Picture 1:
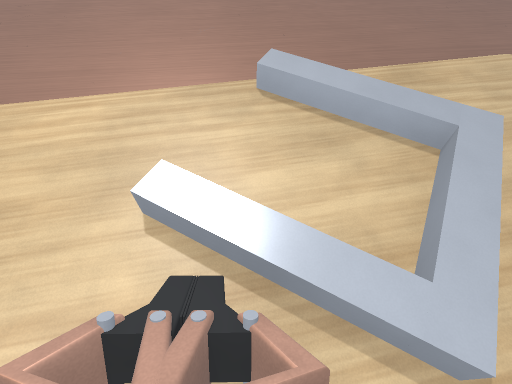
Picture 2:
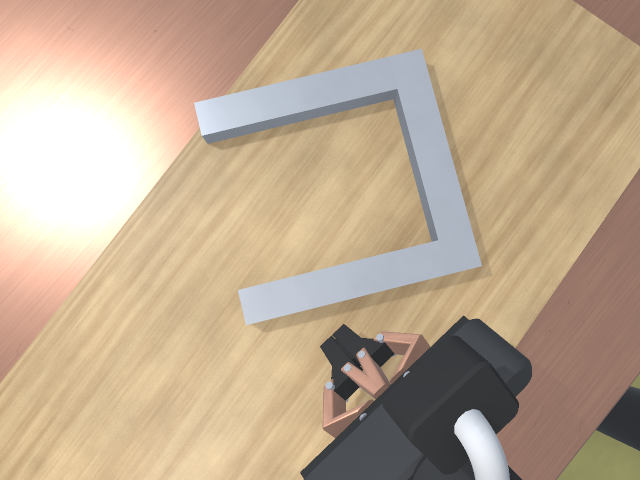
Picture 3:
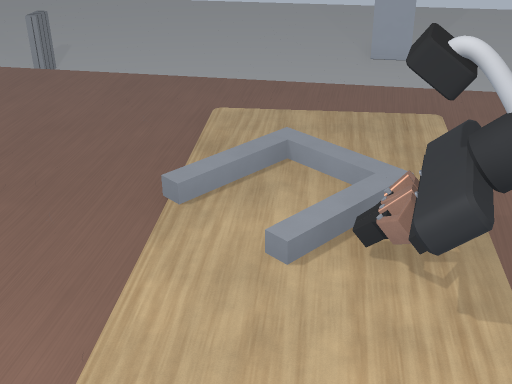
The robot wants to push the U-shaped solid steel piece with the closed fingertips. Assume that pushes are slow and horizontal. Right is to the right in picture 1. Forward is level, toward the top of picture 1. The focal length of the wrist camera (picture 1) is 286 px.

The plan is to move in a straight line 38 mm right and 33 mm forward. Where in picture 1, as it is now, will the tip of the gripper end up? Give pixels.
(287, 222)

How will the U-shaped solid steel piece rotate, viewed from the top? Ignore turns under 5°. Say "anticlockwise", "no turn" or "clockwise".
no turn

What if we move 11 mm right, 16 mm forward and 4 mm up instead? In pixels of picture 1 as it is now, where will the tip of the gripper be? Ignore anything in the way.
(228, 252)

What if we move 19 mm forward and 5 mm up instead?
(200, 246)
